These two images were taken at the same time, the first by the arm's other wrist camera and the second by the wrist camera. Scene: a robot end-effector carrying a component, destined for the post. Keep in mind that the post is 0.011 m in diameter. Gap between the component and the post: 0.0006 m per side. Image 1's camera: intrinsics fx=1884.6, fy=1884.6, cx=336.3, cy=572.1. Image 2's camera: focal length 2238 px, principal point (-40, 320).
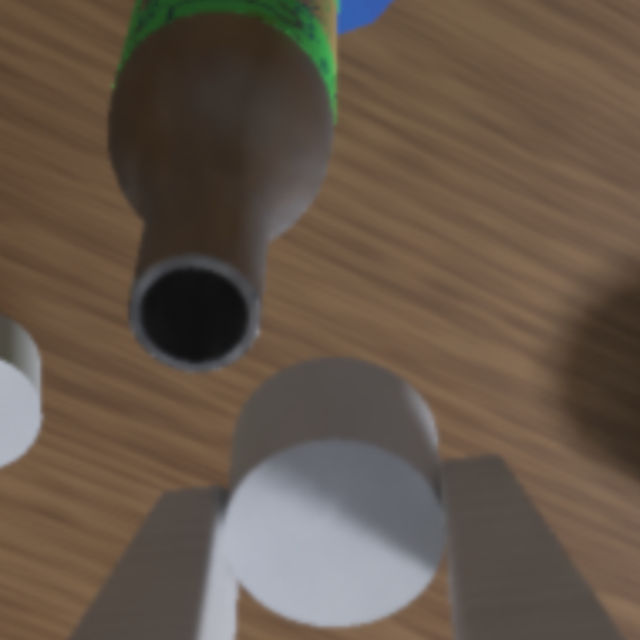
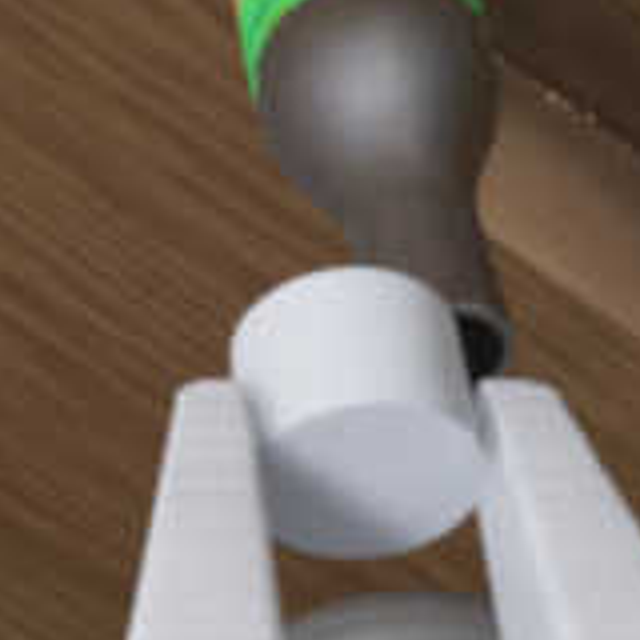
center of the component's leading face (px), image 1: (335, 446)
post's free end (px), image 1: (194, 315)
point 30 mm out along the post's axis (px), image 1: (163, 529)
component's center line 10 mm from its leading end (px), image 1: (334, 512)
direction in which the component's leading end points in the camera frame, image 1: [0.00, -0.55, 0.83]
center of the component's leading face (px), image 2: (342, 346)
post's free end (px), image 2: (448, 356)
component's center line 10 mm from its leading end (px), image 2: (359, 446)
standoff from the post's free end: 8.2 mm
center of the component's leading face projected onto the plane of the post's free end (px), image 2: (327, 274)
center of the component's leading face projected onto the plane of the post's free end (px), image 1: (336, 393)

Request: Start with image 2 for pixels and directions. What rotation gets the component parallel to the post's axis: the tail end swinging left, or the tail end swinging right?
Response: right

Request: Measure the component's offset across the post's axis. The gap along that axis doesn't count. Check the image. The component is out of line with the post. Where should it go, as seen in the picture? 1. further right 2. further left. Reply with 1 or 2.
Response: 1

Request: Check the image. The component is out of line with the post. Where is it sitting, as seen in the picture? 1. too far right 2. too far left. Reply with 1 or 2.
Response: 2

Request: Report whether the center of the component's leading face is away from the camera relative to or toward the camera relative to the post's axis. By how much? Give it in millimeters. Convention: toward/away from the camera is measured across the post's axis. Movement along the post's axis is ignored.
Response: toward, 11.5 mm

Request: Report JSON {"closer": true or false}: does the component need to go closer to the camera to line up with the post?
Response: {"closer": false}

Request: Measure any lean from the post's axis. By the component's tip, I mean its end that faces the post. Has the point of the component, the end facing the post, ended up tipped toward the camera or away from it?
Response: Toward the camera

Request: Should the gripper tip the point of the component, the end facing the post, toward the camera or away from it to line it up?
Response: Away from it
